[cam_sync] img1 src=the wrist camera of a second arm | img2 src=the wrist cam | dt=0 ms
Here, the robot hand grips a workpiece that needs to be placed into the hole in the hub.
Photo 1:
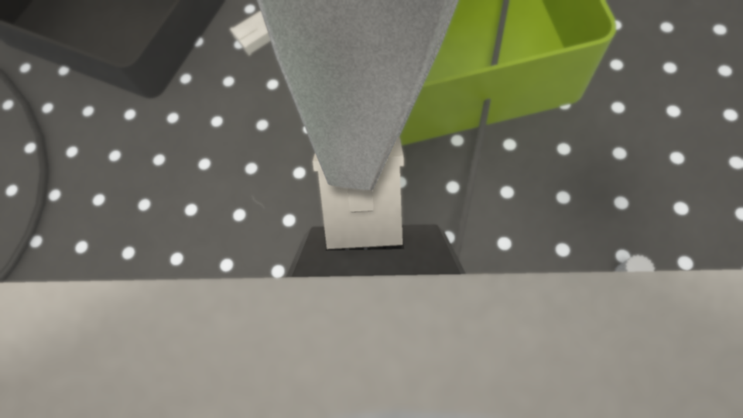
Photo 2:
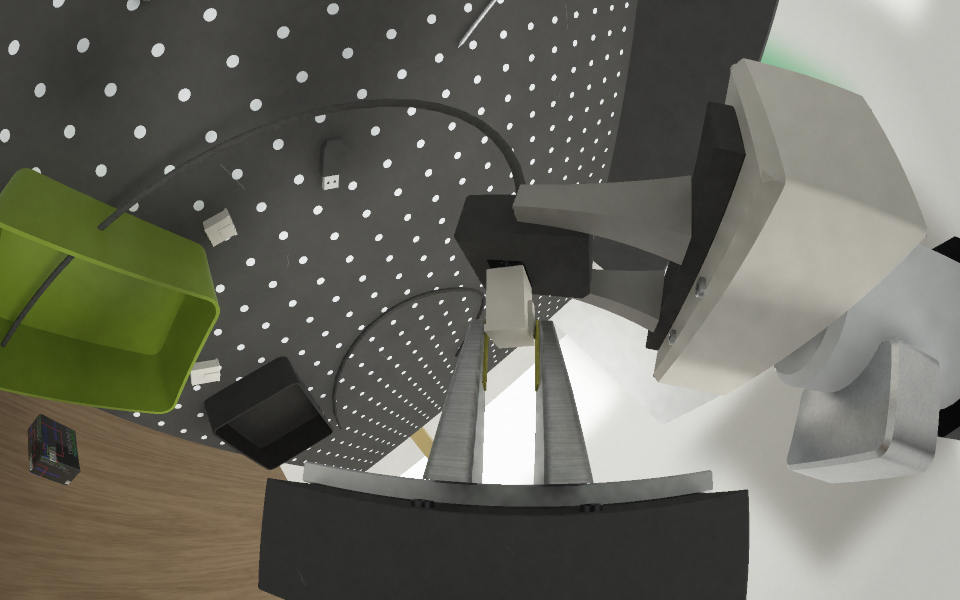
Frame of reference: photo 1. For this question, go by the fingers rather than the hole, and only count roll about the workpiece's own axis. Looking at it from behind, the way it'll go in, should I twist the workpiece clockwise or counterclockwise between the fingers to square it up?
clockwise
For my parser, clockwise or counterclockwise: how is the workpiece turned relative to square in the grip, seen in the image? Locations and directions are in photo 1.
counterclockwise
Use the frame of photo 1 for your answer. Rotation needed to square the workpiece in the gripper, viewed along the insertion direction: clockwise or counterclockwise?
Clockwise
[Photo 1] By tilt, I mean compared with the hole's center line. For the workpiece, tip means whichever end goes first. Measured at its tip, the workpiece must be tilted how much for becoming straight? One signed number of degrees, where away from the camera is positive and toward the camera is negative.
-12°
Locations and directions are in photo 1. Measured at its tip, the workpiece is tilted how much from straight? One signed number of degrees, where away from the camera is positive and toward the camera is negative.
+12°
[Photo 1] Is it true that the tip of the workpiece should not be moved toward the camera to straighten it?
No
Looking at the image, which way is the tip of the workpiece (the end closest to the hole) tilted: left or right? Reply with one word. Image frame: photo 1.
right
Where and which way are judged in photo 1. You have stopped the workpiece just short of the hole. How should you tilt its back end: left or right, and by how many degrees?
Right, 3°
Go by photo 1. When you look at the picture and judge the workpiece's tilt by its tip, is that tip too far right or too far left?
The tip is too far right.
